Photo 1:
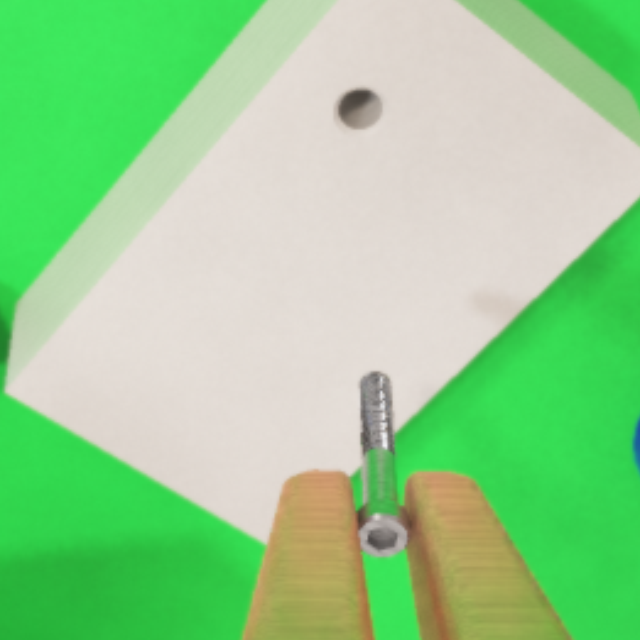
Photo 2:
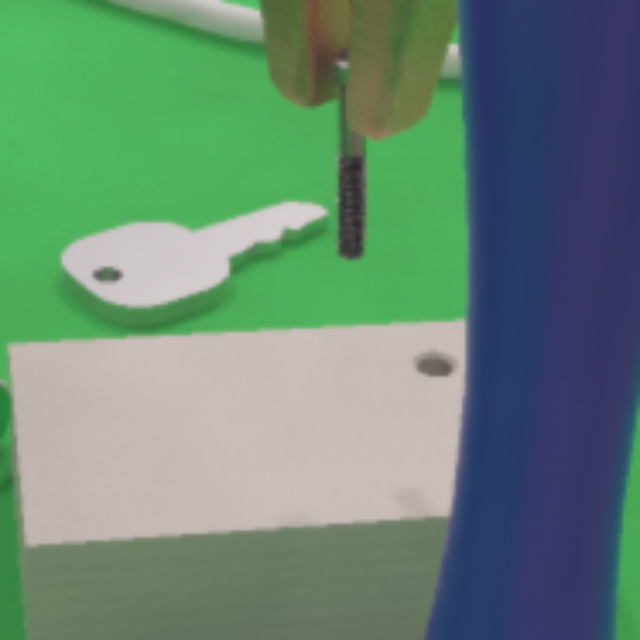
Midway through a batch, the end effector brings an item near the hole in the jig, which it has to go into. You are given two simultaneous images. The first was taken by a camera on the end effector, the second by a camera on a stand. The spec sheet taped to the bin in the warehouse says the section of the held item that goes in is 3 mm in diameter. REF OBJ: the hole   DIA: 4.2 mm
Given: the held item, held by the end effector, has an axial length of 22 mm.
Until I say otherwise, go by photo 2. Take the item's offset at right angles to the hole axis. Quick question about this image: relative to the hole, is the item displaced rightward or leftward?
It's displaced leftward.
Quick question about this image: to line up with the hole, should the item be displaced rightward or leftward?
It should be displaced rightward.
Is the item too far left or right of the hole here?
left
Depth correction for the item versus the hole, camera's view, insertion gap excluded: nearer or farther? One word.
farther
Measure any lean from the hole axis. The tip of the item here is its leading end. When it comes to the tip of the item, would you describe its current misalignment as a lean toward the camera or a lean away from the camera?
Toward
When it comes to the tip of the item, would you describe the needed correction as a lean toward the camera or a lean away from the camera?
Away
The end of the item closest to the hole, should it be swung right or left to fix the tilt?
It should be swung left.
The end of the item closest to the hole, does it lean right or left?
It leans right.
